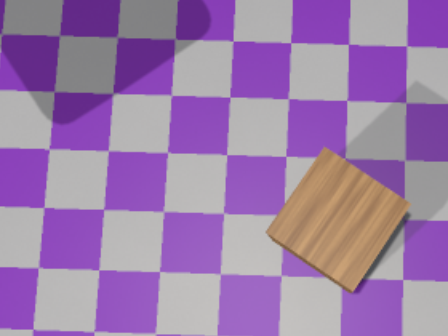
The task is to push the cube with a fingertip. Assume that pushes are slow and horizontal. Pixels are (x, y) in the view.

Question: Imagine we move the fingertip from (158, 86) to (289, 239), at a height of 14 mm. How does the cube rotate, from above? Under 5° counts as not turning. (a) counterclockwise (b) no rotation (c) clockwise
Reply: a
